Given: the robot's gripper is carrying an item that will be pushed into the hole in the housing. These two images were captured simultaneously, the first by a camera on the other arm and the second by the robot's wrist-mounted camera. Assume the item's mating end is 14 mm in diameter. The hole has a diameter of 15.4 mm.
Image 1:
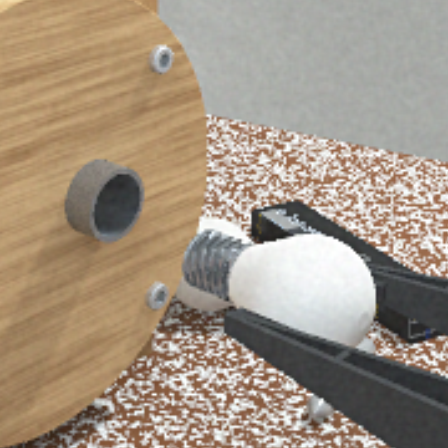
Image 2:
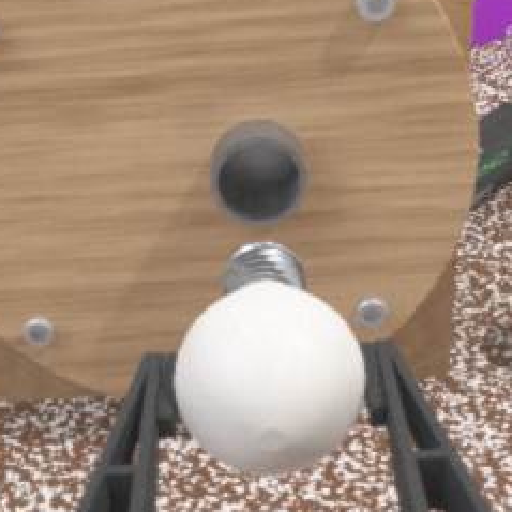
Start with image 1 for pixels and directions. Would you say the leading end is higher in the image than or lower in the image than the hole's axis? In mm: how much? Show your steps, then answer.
Leading end at [200, 256], hole at [117, 205]
Gap along the axis ≈ 26.1 mm
Pushed straight in, it lands at [117, 223]
Its miss has a component of 17.2 px toward the bottom of the picture
Scale that way ≈ 4.31 px/mm
Offset = 17.2 / 4.31 = 4.0 mm
So: 4.0 mm lower
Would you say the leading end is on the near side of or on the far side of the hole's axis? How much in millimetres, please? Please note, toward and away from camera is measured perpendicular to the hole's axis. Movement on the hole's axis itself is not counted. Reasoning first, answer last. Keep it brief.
Image 1: leading end at [200, 256], hole at [117, 205]
Image 2: leading end at [263, 275], hole at [259, 183]
Let g be the gap along the axis, d the offset away from image 1's camera, and s the offset downward in image 1
s ≈ 4.0 mm
In image 1 it looks 21.5 mm out along the axis: 0.77 g + 0.64 d = 21.5
In image 2 it looks 0.0 mm across the axis (right is positive): 0.85 d - 0.52 s = 0.0
Solving: g = 25.9 mm, d = 2.4 mm
So: 2.4 mm to the far side
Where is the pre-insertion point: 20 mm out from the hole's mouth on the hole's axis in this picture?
[181, 229]
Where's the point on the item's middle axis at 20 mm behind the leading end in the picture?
[270, 284]
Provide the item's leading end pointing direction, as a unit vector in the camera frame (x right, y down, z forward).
[-0.79, -0.23, 0.57]
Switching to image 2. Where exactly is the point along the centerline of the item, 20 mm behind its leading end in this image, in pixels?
[267, 340]
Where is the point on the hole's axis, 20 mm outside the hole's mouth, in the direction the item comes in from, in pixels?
[261, 234]
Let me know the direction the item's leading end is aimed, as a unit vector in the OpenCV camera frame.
[0.01, -0.60, 0.80]
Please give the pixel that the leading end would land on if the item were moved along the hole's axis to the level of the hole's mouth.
[260, 206]
